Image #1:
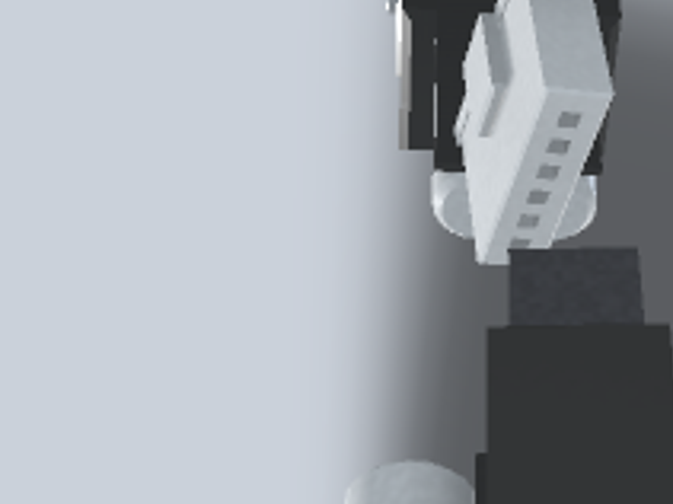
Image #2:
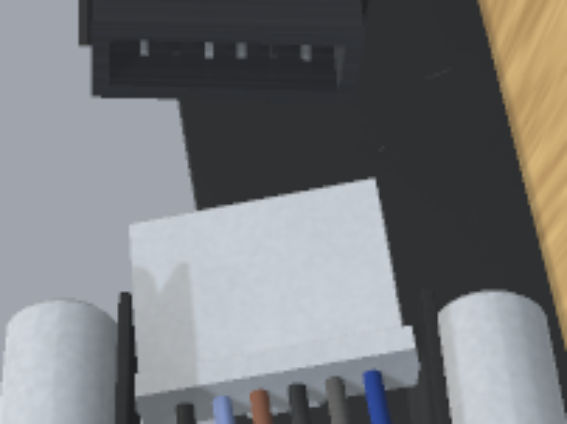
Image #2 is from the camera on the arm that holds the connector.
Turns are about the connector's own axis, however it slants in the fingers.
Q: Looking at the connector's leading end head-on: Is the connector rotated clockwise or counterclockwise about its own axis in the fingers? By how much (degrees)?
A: Clockwise, 11 degrees
